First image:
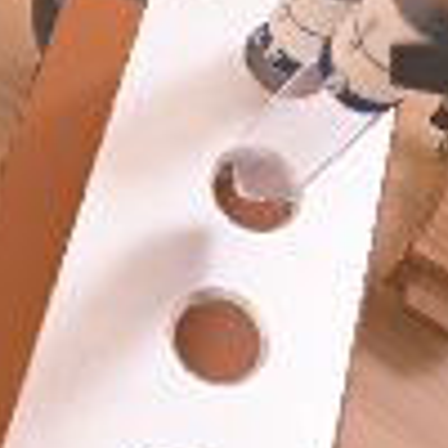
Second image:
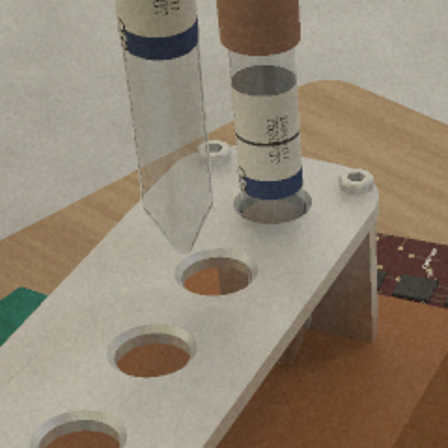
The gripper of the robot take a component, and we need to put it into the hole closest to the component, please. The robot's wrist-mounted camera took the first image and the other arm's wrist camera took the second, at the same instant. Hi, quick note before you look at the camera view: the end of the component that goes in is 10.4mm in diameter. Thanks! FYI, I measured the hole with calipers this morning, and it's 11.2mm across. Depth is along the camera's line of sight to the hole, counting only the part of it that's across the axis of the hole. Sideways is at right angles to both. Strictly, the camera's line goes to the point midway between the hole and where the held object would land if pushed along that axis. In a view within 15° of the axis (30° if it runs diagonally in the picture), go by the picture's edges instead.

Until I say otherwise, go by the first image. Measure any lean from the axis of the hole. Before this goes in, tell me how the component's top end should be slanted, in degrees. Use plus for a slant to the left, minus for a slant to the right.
+6°
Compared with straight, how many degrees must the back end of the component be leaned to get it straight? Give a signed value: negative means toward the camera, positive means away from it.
+5°
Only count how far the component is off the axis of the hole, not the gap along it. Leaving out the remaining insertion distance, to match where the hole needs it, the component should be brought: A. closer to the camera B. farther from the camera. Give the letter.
B
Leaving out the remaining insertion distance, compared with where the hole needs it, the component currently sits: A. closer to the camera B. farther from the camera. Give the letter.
A
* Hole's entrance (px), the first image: (256, 188)
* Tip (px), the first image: (245, 189)
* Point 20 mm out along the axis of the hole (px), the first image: (305, 112)
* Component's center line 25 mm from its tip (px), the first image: (319, 114)
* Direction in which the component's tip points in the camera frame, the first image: [-0.42, 0.46, 0.79]
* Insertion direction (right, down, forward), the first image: [-0.37, 0.57, 0.73]
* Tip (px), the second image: (183, 248)
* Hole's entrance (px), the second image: (216, 271)
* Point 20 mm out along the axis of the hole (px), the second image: (204, 160)
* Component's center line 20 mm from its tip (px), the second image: (171, 142)
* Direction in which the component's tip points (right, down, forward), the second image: [-0.08, 0.65, 0.75]
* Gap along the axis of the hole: 6.8 mm
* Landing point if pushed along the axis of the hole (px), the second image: (187, 284)
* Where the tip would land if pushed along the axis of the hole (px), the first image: (230, 213)
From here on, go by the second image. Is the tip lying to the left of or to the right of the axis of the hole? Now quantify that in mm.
4.6 mm left
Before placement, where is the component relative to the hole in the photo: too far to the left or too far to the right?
It's too far to the left.
